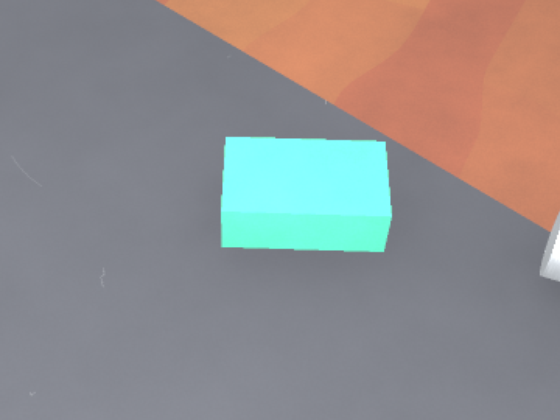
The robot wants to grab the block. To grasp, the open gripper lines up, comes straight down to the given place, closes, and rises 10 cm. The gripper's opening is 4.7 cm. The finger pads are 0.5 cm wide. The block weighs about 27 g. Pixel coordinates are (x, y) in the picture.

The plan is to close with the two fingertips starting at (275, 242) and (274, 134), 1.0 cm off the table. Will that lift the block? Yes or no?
Yes
